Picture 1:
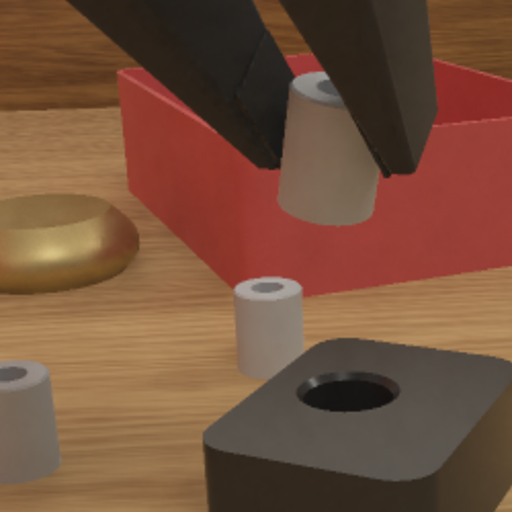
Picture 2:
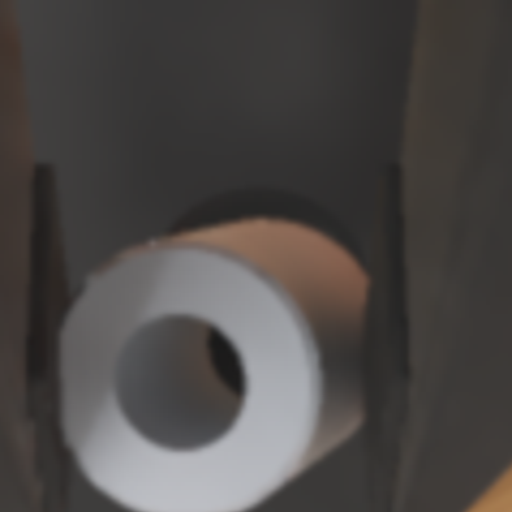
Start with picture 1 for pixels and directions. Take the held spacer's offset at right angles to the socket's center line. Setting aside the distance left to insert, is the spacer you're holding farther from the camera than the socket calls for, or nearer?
Nearer

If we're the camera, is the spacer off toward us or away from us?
toward us

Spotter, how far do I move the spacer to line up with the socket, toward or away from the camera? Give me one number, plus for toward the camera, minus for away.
-2.6 mm

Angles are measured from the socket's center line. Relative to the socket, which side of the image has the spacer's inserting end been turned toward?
Left

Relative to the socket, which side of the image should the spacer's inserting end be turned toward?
Right

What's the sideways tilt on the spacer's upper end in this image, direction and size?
Right, 9°

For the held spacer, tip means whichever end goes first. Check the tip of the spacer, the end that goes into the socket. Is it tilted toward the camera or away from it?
Away from it

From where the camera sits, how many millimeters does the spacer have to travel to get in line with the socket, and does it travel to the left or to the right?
3.6 mm, to the right

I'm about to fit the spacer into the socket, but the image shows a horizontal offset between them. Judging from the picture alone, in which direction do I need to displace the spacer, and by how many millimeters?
Right, 3.6 mm.

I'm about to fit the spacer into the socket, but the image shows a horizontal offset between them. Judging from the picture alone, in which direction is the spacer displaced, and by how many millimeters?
Left, 3.6 mm.
